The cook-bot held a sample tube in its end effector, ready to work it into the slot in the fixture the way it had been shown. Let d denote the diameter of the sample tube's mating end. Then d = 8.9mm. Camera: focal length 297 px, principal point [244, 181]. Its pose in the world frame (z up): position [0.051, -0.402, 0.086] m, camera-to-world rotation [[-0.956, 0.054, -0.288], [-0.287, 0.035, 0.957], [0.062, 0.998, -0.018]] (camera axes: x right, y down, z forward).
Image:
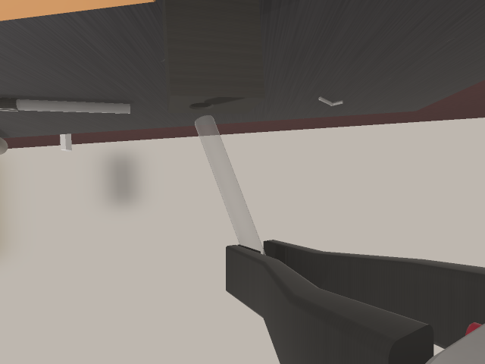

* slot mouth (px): [201, 106]
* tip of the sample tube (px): [203, 119]
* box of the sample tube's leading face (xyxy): [194, 115, 211, 123]
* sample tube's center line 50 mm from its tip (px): [243, 224]
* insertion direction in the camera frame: [-0.06, -1.00, 0.02]
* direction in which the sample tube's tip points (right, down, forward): [-0.36, -0.93, 0.10]
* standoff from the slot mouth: 6.7 mm
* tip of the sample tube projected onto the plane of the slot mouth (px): [202, 104]
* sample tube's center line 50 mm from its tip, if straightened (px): [210, 230]
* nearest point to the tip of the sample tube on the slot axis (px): [202, 120]

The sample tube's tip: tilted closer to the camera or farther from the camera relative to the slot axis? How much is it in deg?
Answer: farther, 7.4°

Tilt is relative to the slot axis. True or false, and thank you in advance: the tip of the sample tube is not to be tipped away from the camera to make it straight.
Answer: True

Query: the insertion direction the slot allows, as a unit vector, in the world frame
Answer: [0.00, 0.00, -1.00]

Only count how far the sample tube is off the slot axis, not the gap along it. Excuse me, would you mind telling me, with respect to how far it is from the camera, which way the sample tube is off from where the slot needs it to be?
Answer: Too near the camera

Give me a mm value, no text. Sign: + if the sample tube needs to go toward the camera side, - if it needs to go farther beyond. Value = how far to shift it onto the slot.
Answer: -2.9

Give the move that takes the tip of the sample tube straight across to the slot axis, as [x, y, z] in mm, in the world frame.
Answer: [0.0, 3.0, 0.0]

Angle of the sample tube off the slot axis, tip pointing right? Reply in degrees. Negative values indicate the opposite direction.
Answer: -16.6

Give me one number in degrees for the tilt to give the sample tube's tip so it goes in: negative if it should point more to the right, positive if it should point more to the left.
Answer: -16.6°

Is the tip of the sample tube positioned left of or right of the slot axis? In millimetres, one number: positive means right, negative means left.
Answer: 0.5
